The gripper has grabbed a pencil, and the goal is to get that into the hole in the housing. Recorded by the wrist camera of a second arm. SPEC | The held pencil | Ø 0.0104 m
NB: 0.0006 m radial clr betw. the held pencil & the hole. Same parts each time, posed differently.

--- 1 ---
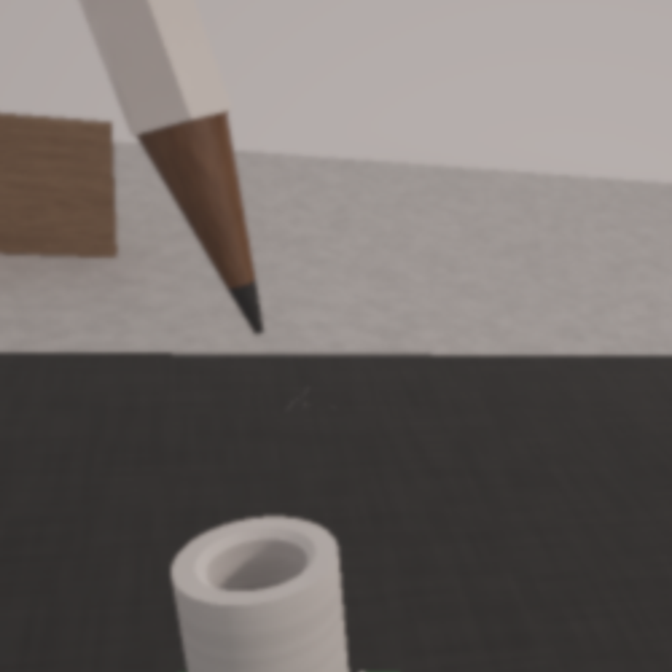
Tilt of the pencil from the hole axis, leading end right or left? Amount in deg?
right, 13°

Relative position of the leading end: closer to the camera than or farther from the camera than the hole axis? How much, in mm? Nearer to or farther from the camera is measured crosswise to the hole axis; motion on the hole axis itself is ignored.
closer, 2 mm
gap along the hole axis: 28 mm

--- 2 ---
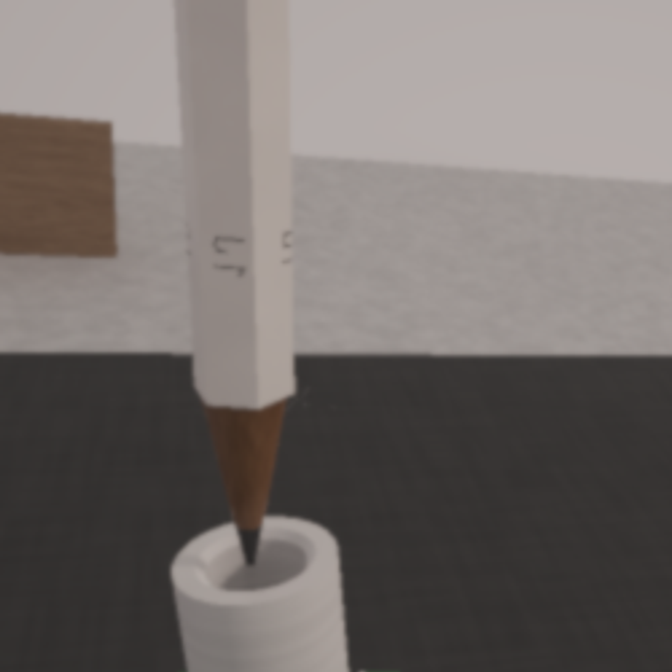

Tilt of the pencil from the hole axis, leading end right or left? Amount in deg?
left, 4°

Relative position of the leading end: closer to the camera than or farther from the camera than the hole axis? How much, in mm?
closer, 1 mm
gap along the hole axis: 0 mm
